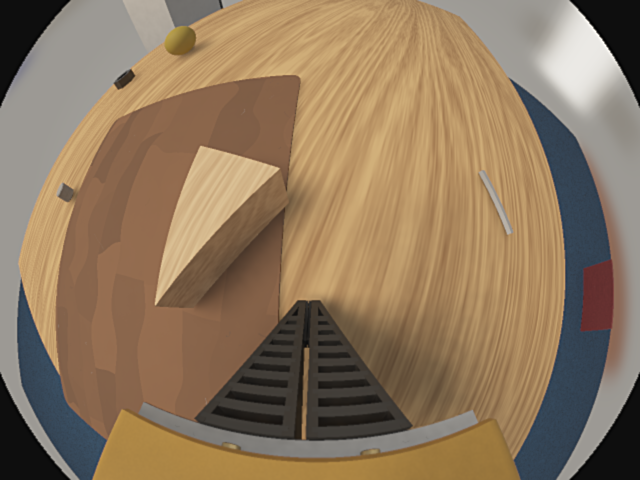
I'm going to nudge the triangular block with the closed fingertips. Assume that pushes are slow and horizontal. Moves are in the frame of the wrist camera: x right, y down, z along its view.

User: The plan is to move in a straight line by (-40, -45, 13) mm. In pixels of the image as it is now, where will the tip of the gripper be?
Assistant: (242, 219)

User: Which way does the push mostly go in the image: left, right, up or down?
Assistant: up

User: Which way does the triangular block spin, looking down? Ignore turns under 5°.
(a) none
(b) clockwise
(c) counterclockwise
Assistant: c
